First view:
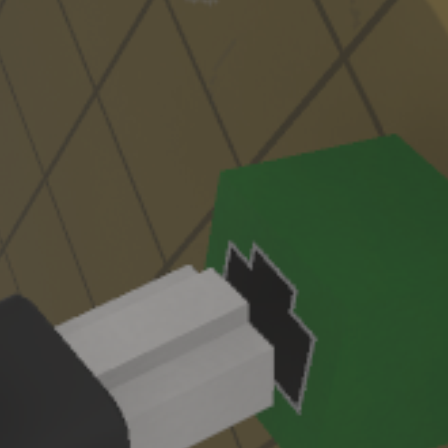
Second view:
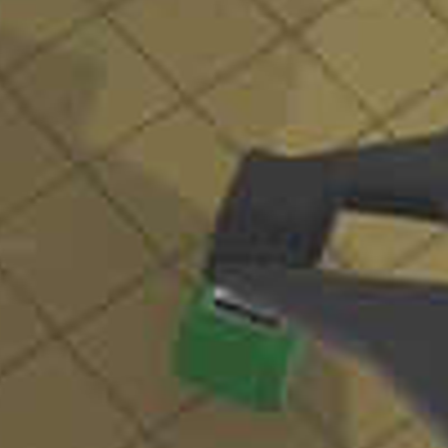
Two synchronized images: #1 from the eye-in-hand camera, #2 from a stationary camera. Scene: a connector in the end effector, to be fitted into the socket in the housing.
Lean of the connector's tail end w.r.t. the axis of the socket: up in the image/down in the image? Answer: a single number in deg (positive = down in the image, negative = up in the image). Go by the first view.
11
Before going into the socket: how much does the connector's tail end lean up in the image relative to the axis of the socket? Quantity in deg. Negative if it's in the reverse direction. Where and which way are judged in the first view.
-11
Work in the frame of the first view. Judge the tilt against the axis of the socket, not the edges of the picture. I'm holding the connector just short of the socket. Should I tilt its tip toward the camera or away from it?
Away from the camera.
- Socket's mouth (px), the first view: (263, 325)
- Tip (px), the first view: (232, 332)
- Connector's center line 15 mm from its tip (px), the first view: (77, 407)
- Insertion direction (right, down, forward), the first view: [0.94, -0.18, 0.29]
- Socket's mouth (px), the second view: (251, 301)
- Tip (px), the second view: (252, 292)
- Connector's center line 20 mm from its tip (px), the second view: (266, 250)
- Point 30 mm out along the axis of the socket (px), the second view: (267, 206)
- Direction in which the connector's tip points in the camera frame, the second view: [-0.04, 0.39, 0.92]
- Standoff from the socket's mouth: 2.9 mm
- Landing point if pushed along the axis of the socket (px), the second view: (250, 300)
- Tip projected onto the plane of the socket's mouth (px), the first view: (263, 324)
